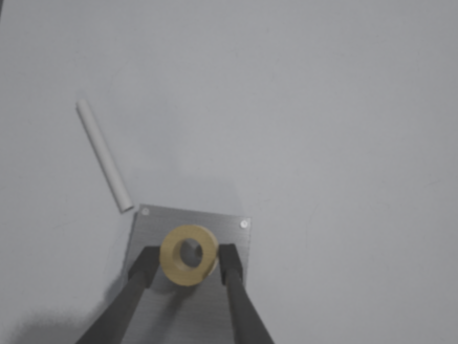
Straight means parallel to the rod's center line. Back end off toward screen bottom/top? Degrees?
Toward screen bottom, 5°
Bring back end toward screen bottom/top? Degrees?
Toward screen top, 5°
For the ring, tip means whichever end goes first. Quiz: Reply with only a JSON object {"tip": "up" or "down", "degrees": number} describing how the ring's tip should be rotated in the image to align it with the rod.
{"tip": "down", "degrees": 5}
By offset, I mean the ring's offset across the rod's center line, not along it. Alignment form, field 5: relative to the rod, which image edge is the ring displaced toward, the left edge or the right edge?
Left edge
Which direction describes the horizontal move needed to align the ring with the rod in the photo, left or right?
Right
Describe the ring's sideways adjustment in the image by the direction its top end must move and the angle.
Right, 9°
